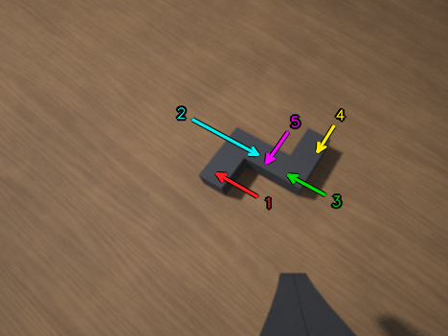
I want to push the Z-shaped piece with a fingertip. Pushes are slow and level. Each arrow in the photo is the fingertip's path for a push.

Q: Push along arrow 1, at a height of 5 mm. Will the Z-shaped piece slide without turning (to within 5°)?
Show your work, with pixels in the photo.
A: The push goes from (256, 196) to (217, 173).
In the photo, it goes mostly left.
The center of mass is at (267, 161).
The push's line passes below the center of mass.
Pushing left, below the center of mass, turns it clockwise.
Answer: No
